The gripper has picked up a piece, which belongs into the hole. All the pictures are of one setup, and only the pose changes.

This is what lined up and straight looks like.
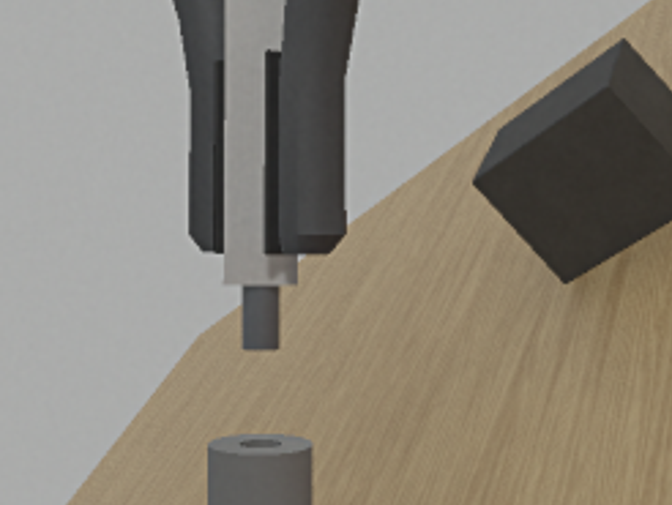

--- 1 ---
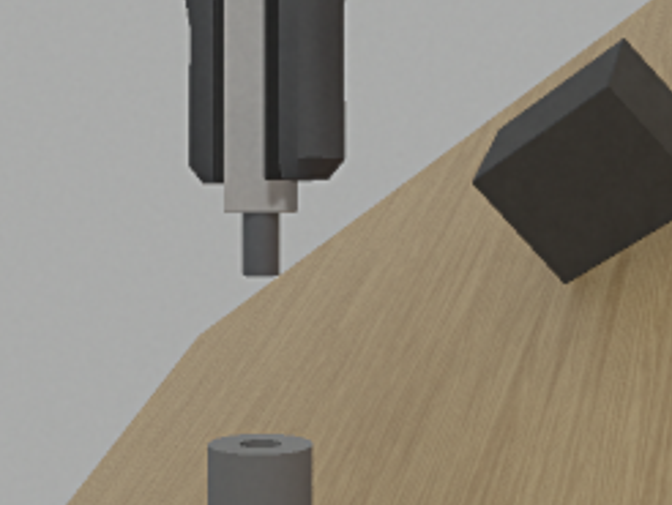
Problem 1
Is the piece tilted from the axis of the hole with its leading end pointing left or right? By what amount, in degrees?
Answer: 0°
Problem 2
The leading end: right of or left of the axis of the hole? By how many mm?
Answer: 0.0 mm
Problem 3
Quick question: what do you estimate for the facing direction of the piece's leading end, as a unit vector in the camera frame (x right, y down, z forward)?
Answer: [0.00, 0.99, -0.12]
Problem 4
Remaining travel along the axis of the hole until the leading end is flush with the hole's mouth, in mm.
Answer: 17.3 mm

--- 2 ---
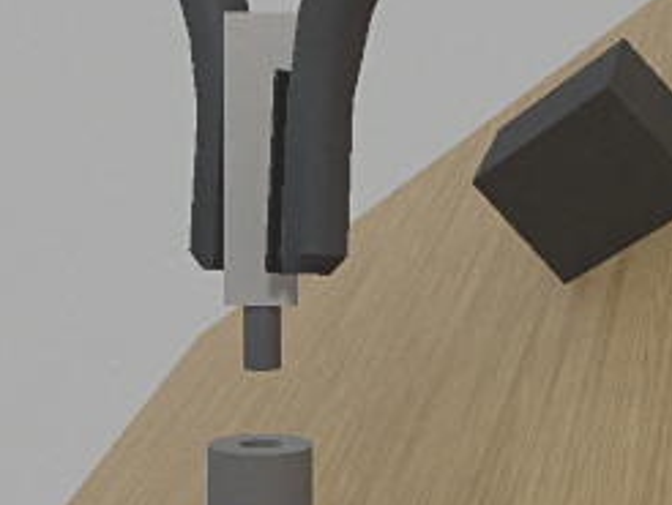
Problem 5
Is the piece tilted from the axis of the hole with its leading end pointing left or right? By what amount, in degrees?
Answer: 0°
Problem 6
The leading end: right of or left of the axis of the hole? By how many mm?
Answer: right, 0.1 mm
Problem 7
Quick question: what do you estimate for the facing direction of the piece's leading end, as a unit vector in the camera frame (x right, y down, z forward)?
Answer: [0.01, 0.99, -0.12]
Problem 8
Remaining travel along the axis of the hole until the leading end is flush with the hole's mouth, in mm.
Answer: 7.7 mm

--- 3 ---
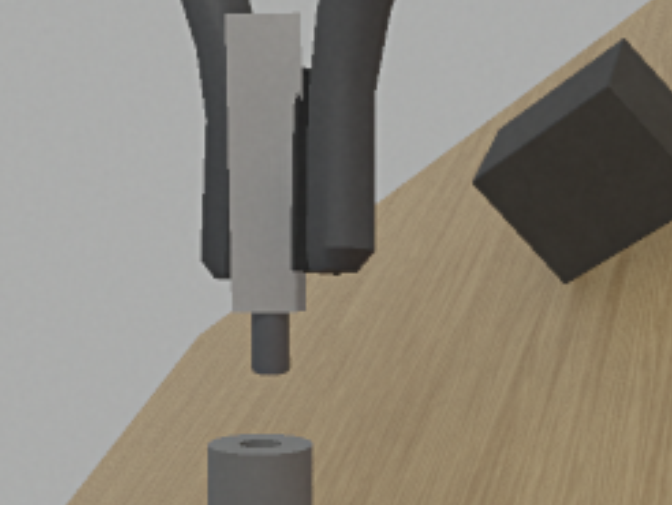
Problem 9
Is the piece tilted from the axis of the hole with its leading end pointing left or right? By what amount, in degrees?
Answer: right, 1°
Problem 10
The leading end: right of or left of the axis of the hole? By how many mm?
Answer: right, 1.1 mm
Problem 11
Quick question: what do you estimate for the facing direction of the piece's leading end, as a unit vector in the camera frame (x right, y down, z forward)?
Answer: [0.02, 1.00, 0.03]
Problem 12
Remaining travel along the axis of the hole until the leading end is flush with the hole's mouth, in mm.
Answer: 7.4 mm

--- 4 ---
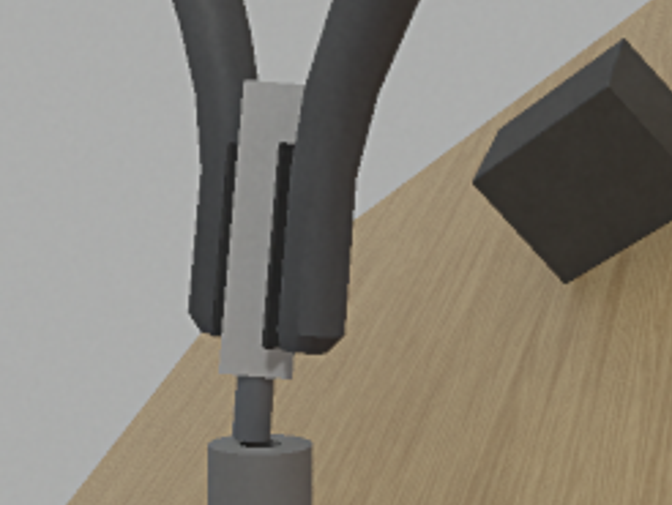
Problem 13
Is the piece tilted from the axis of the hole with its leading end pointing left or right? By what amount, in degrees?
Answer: left, 5°
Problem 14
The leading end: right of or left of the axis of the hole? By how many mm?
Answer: left, 1.0 mm
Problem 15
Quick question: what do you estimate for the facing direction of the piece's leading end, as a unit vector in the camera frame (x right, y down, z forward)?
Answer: [-0.08, 0.99, -0.12]
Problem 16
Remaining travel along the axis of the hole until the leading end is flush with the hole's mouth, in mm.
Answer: 0.3 mm

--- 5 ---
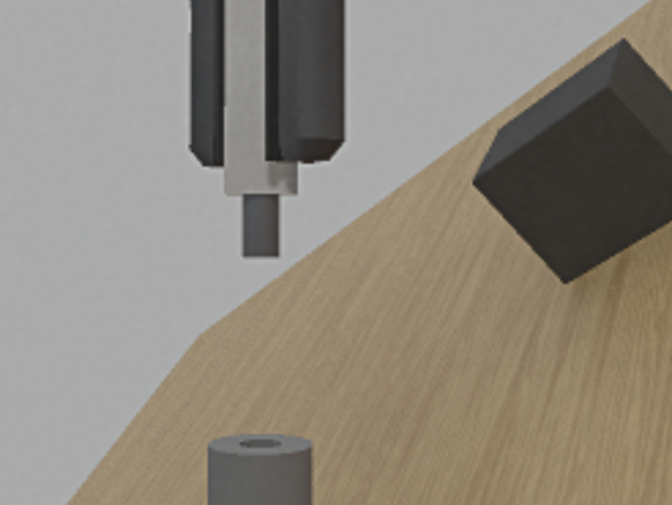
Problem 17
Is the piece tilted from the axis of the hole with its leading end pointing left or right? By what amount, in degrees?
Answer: 0°
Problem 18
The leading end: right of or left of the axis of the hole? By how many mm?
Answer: 0.0 mm
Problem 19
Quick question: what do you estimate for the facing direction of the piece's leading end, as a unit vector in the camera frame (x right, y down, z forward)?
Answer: [0.00, 0.99, -0.12]
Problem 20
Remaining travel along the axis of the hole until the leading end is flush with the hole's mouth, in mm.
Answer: 19.3 mm

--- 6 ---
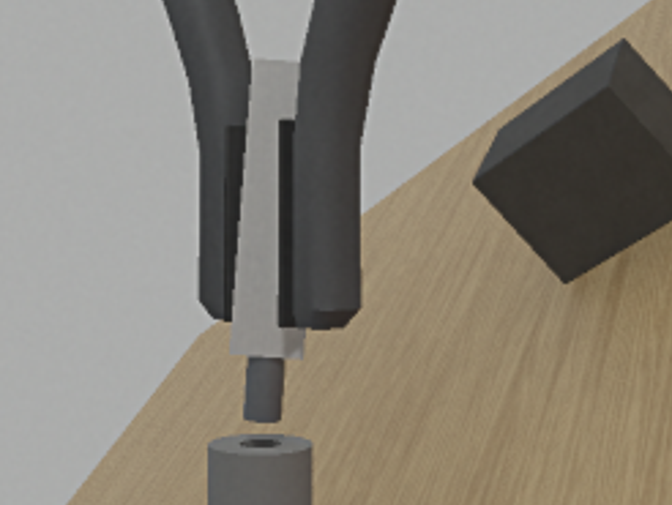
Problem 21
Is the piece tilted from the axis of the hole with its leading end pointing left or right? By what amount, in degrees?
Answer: left, 4°
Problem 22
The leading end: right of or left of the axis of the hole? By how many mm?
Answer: right, 0.1 mm
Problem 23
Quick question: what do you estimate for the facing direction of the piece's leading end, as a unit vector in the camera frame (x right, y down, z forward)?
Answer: [-0.07, 0.99, -0.11]
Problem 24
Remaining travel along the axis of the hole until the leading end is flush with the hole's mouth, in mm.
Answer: 2.5 mm

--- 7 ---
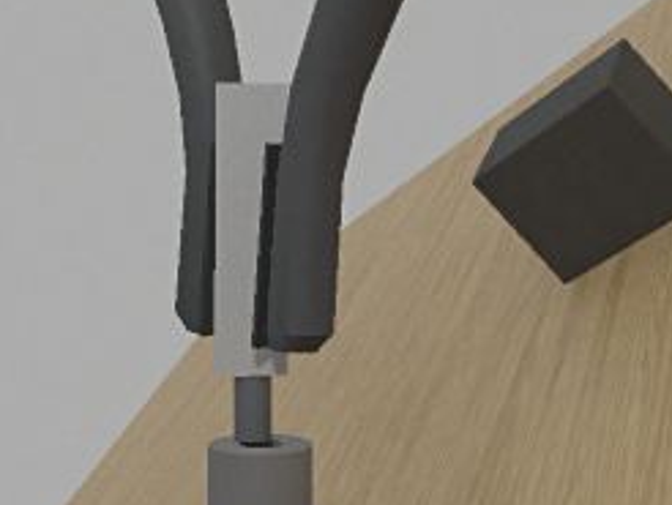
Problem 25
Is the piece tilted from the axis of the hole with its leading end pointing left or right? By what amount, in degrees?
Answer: 0°
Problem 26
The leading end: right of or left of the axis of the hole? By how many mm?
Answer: left, 0.8 mm
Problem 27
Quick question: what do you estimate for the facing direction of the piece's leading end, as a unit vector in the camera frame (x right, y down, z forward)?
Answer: [0.01, 0.99, -0.17]
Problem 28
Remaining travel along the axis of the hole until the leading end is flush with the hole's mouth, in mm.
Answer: 0.2 mm
